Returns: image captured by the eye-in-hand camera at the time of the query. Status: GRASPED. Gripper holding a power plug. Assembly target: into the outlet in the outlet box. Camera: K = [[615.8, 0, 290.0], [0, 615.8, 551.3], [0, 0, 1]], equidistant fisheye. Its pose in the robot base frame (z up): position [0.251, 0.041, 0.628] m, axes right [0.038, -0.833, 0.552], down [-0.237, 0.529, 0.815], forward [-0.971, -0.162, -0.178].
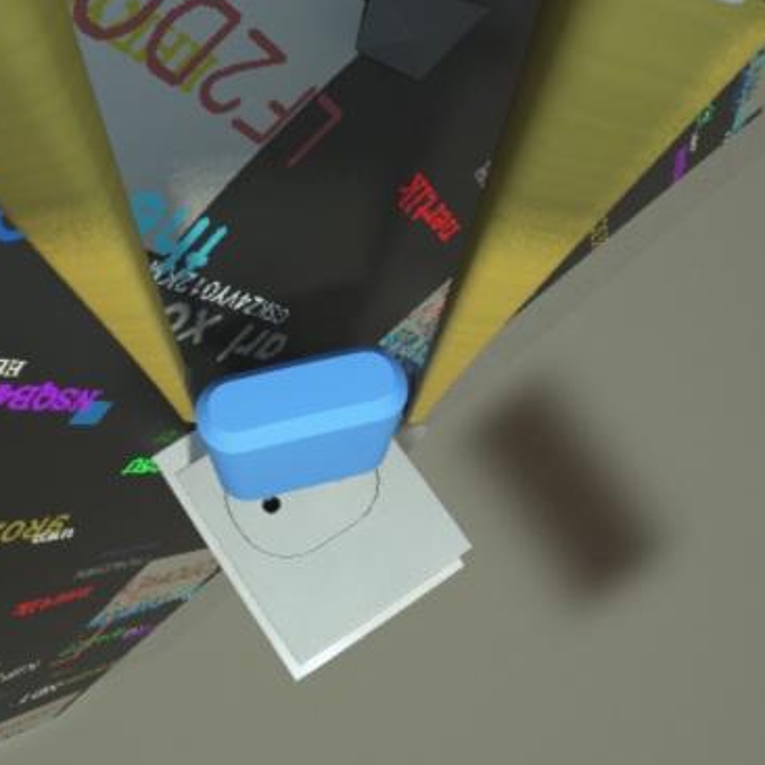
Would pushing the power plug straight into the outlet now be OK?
No. Turn the power plug 19° counterclockwise, as seen from its rear end. Then slide it straight in.

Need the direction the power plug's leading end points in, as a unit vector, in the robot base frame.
[-1.00, -0.07, 0.00]

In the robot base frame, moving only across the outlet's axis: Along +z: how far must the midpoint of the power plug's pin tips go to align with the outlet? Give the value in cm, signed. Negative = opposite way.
0.0

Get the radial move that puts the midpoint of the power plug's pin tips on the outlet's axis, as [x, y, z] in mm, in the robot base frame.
[0.0, 0.2, 0.2]

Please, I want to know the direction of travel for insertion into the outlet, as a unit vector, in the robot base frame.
[-1.00, -0.07, 0.00]

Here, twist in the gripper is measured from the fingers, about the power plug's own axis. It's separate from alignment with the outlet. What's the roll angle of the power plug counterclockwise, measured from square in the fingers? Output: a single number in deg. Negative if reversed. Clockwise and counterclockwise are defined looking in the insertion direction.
15
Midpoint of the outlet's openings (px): (301, 484)
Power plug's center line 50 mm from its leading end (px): (302, 400)
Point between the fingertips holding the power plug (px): (302, 413)
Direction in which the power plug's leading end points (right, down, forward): [0.02, 0.20, 0.98]
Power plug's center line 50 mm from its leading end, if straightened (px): (302, 400)
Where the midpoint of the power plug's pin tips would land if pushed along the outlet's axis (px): (302, 484)
